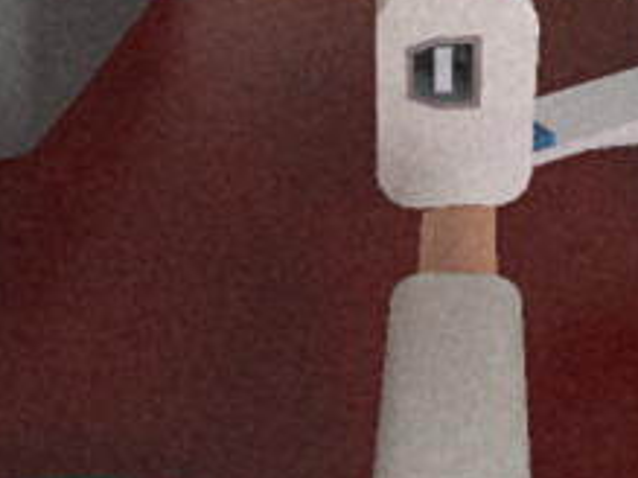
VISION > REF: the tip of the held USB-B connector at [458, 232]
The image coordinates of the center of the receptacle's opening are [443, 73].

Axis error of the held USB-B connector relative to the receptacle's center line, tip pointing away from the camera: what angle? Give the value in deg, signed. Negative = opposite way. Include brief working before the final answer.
Tip at [458, 232]
20 mm back along its center line: [453, 396]
If it were straight, that would be at [473, 372]
The difference has a component of 23.9 px further from the camera
At about 9.08 px/mm, that's 23.9 / 9.08 = 2.6 mm
Its rear end leans asin(2.6 / 20) = 7° that way, so its tip points nearer to the camera
Answer: -7
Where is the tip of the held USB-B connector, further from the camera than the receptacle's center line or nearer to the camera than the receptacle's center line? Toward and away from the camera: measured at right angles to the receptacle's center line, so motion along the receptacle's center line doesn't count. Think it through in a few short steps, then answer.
Tip at [458, 232], receptacle at [443, 73]
Gap along the axis ≈ 29.8 mm
Pushed straight in, it lands at [442, 96]
Its miss has a component of 23.0 px further from the camera
Scale that way ≈ 6.85 px/mm
Offset = 23.0 / 6.85 = 3.4 mm
Answer: further
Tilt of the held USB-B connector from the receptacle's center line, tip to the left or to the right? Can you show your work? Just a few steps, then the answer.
Tip at [458, 232]
20 mm back along its center line: [453, 396]
If it were straight, that would be at [473, 372]
The difference has a component of 22.9 px to the left
At about 11.76 px/mm, that's 22.9 / 11.76 = 1.9 mm
Its rear end leans asin(1.9 / 20) = 5° that way, so its tip points to the right
Answer: right
